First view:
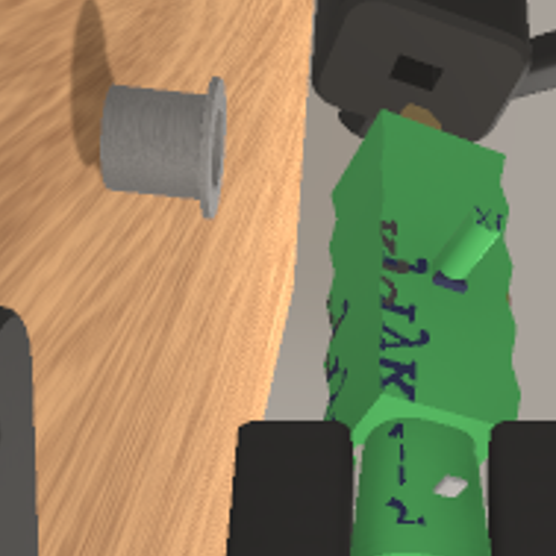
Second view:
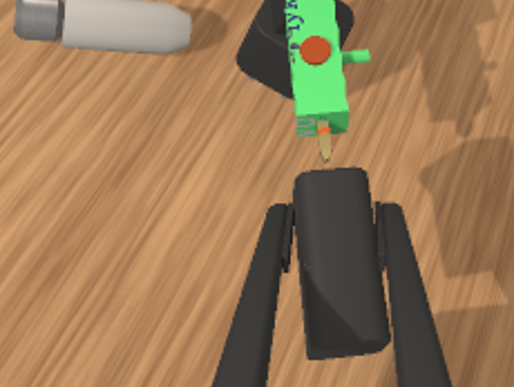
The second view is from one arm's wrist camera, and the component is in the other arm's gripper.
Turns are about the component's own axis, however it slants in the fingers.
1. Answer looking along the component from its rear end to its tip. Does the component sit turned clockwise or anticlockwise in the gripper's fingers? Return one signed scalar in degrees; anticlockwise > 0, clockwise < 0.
-26
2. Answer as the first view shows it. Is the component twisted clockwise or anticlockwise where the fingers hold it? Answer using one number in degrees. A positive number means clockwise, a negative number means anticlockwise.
26
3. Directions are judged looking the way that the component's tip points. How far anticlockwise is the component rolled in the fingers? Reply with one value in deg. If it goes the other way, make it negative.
-26
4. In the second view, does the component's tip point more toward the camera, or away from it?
toward
